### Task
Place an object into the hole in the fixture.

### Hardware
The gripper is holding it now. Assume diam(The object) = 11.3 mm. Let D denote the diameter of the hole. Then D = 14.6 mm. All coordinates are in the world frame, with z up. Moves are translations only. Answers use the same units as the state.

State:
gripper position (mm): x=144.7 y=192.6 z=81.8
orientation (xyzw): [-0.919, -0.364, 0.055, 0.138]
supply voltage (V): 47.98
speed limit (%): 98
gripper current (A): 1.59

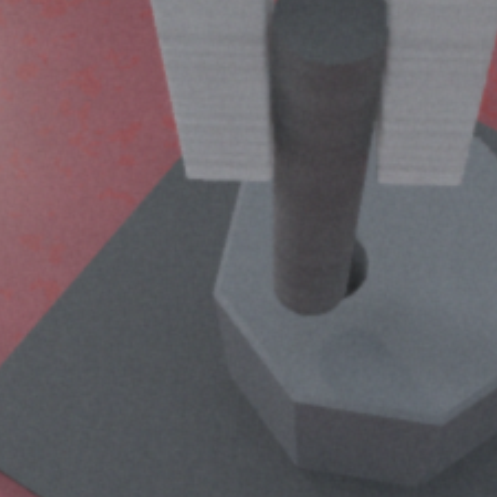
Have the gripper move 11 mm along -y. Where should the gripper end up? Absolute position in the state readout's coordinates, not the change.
x=144.7 y=181.6 z=81.8
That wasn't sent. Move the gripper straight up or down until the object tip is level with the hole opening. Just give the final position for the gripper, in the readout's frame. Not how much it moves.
x=144.7 y=192.6 z=73.8
